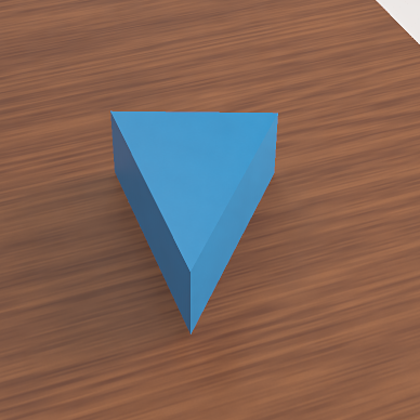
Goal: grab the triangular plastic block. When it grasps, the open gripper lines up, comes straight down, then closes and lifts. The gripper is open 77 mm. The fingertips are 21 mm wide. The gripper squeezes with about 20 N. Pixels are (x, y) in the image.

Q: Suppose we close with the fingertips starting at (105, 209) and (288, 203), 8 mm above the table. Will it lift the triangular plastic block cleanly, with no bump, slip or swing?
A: Yes.
